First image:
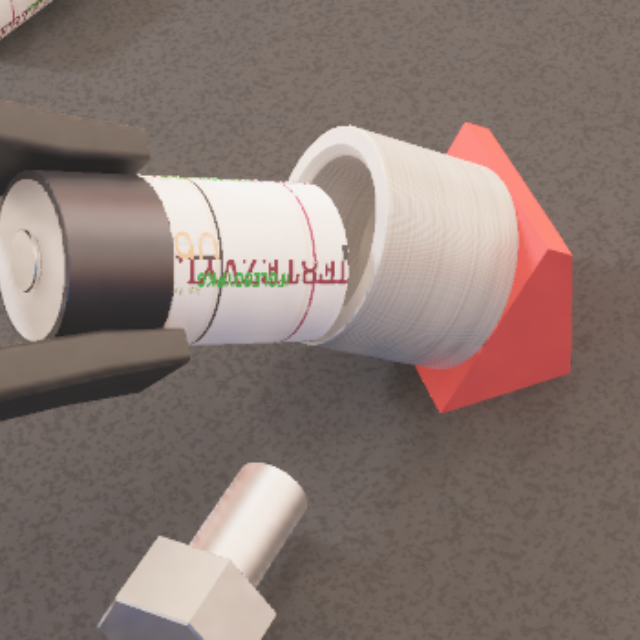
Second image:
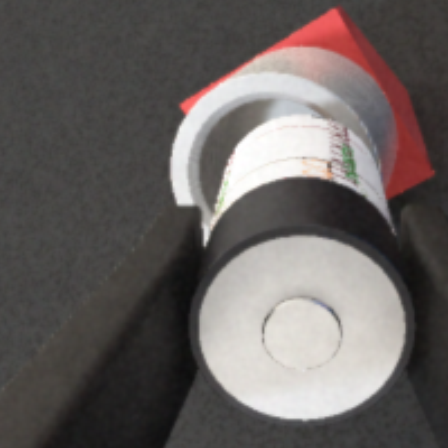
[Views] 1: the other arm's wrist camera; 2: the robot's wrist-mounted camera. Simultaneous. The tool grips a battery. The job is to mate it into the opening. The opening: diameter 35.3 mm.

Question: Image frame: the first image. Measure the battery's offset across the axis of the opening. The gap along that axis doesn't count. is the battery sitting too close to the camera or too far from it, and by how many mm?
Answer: too close to the camera, 3 mm
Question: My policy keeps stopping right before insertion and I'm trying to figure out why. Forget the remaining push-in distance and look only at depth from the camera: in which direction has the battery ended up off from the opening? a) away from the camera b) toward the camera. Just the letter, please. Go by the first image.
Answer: b
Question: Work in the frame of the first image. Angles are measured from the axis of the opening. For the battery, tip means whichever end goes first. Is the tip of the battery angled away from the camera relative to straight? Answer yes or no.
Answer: yes
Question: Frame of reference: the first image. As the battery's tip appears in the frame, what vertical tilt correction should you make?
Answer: Tip tilted down
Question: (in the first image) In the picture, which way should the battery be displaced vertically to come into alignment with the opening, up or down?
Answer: Up
